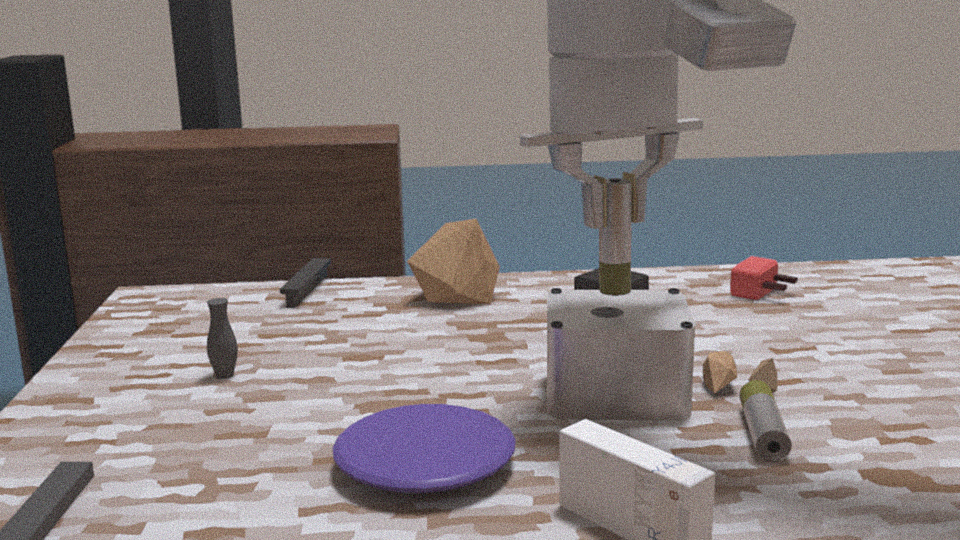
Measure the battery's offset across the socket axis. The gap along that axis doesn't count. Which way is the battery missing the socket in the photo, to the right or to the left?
It's missing it to the right.
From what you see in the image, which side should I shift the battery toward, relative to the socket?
The left
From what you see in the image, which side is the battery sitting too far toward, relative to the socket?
The right
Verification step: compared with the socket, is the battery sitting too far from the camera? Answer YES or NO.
YES
